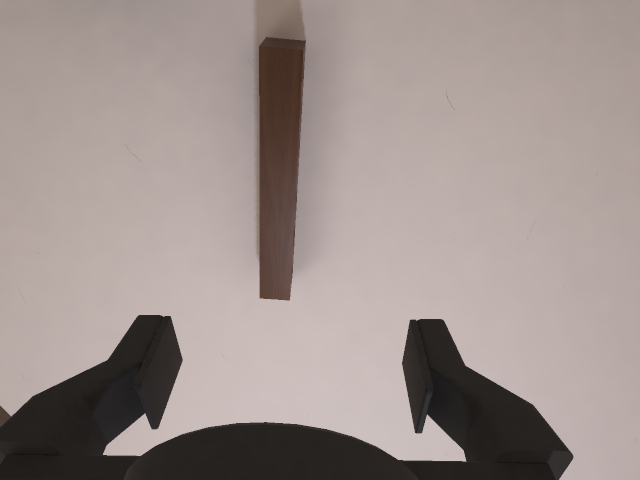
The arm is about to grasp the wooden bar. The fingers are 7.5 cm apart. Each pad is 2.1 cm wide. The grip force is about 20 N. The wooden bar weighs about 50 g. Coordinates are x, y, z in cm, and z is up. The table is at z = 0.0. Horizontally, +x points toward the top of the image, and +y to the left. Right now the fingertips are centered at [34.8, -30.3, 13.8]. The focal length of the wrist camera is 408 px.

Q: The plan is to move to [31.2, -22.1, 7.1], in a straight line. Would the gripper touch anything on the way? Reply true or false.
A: false

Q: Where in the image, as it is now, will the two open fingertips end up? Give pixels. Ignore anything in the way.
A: [71, 285] and [216, 287]

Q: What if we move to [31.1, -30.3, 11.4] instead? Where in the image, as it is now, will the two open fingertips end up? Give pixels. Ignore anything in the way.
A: [211, 354] and [386, 357]

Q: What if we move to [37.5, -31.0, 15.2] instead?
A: [170, 307] and [454, 311]

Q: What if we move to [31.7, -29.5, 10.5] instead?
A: [195, 328] and [365, 331]

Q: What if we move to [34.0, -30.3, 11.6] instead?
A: [199, 309] and [393, 311]
